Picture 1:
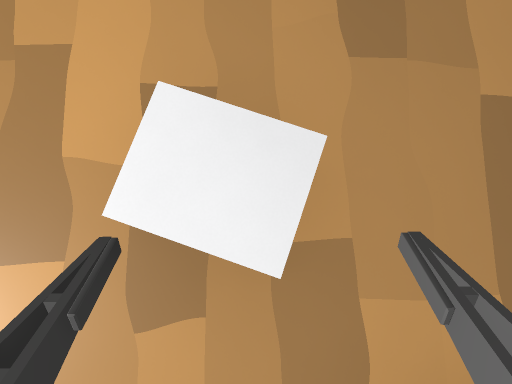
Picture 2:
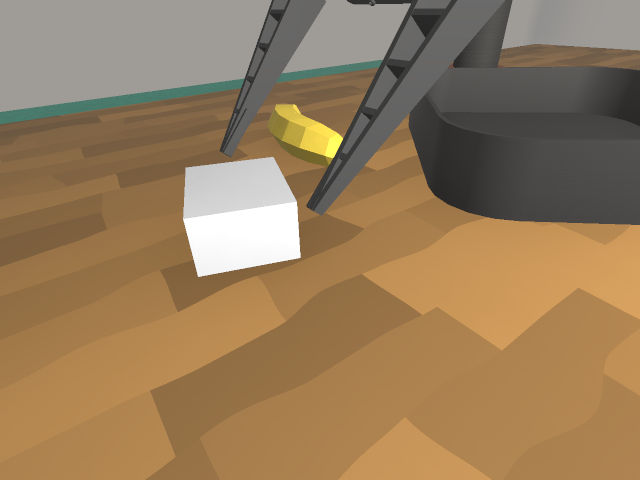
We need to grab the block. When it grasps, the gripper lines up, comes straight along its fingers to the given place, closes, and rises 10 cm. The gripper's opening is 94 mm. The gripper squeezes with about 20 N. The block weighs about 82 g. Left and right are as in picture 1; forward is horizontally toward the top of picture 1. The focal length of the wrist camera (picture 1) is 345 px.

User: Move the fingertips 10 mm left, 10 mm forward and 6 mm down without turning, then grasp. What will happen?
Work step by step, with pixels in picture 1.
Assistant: Open fingertips: (102, 215) and (363, 210)
Their height above the table: 17 mm
Way in: clear.
The fingers overlap it by 21 mm from their tips.
Width at the pads: 63 mm
Once gripped, the pads press on it about 10° from head-on.
Weight: about 82 g
Center of mass: (221, 183)
The pads can hold that.
Answer: It's held firmly, and lifts cleanly.

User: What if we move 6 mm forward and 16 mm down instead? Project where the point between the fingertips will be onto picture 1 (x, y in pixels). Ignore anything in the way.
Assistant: (259, 225)

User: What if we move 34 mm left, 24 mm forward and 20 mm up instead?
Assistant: (143, 157)
